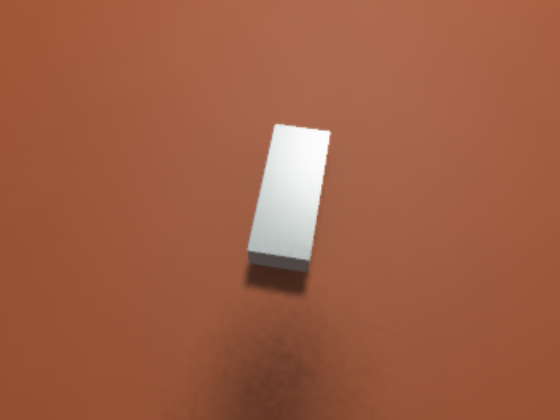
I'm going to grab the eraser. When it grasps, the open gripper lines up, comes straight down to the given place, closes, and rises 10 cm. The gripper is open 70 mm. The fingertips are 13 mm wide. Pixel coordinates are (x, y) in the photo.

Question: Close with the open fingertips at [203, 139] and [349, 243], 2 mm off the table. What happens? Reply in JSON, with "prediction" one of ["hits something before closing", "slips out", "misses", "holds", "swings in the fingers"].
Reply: {"prediction": "holds"}
